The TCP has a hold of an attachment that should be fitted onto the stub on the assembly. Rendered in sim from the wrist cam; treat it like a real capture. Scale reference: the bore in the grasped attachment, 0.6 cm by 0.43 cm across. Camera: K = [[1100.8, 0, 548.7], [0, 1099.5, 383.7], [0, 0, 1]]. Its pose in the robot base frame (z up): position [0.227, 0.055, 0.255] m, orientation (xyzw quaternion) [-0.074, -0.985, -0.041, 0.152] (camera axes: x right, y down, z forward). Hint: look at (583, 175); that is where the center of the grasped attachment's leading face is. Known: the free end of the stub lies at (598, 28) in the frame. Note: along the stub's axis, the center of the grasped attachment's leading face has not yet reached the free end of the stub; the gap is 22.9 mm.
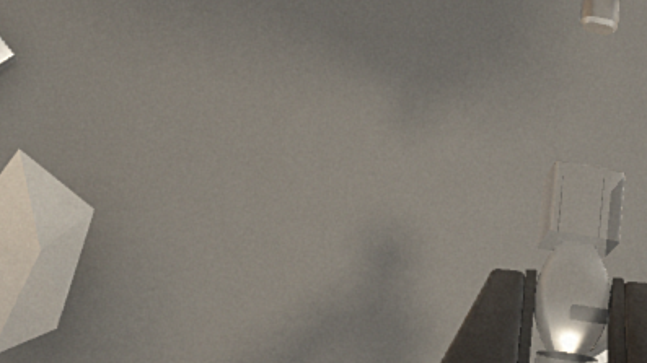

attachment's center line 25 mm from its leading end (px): (568, 344)
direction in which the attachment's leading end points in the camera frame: [0.09, -0.97, 0.21]
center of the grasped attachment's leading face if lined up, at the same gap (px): (586, 172)
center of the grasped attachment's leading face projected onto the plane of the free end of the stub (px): (595, 33)
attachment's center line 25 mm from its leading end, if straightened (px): (569, 343)

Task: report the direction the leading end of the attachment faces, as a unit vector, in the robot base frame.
[-0.30, -0.93, -0.22]

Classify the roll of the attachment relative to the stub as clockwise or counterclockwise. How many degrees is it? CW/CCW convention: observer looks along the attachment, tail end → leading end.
counterclockwise, 0.1°

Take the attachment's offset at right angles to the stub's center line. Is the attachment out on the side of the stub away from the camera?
Yes

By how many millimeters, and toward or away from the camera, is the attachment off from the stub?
1.4 mm away from the camera.

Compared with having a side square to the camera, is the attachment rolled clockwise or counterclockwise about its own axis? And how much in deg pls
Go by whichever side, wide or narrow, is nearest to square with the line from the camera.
clockwise, 12.7°

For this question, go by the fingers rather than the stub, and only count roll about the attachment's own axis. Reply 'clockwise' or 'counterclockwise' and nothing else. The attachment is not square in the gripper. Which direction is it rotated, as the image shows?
clockwise

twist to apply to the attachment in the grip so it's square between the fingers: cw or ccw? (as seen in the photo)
ccw

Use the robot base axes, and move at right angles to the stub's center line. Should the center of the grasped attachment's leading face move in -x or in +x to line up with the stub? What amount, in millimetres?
0.0 mm

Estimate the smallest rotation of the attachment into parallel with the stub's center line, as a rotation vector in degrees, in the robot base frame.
[2, -1, 0]

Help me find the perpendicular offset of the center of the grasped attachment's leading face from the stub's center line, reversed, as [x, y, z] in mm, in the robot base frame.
[0.0, -0.4, 1.4]

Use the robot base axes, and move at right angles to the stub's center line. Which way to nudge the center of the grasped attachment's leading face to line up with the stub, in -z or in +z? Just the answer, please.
+z
